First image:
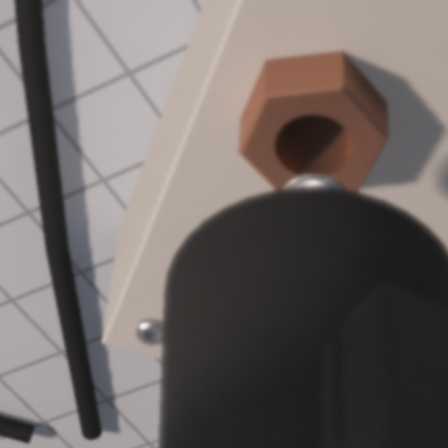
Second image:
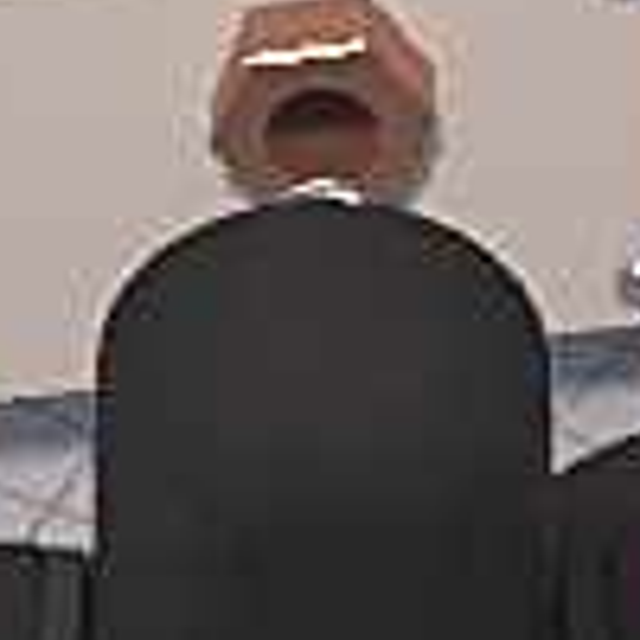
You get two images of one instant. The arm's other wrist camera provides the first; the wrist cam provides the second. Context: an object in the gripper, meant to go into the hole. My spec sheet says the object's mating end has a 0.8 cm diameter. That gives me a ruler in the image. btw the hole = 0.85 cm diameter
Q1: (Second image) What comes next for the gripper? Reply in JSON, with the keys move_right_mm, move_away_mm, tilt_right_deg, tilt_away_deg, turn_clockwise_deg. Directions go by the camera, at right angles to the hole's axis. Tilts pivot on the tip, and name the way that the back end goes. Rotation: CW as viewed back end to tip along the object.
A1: {"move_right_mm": -0.1, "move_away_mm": -0.2, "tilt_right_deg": 0, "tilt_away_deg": 0, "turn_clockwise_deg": 0}
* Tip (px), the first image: (314, 202)
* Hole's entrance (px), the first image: (313, 146)
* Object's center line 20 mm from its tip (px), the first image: (313, 339)
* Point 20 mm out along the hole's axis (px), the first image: (311, 272)
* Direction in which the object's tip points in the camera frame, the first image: [0.00, -0.78, 0.62]
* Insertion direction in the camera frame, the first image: [0.00, -0.78, 0.62]
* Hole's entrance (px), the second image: (322, 138)
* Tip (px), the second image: (323, 223)
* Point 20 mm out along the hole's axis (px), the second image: (322, 328)
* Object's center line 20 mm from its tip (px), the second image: (323, 431)
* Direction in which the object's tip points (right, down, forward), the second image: [0.00, -0.78, 0.62]
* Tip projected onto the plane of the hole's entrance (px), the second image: (323, 140)
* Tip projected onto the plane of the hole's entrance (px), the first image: (315, 147)
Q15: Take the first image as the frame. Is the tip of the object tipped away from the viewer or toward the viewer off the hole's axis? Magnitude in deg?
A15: 0.0 degrees
